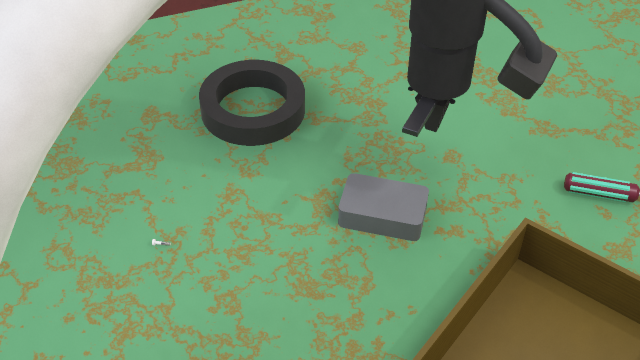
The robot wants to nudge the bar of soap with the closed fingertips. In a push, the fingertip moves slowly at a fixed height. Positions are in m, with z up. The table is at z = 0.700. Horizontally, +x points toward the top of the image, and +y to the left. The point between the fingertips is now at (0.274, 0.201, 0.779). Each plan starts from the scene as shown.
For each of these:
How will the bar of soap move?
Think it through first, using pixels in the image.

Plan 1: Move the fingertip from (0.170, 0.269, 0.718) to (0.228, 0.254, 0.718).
Center of mass: (383, 206)
Path: (358, 259) to (372, 210)
Looking along the push, its line passes 0.008 m left of the center of mass.
Pushing on the left turns it clockwise.
Answer: It slides, and turns clockwise by about 15° (seen from above).

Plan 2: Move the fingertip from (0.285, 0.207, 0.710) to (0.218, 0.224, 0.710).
Center of mass: (383, 206)
Path: (417, 172) to (405, 223)
Looking along the push, its line passes 0.024 m left of the center of mass.
Pushing on the left turns it clockwise.
Answer: It slides, and turns clockwise by about 50° (seen from above).
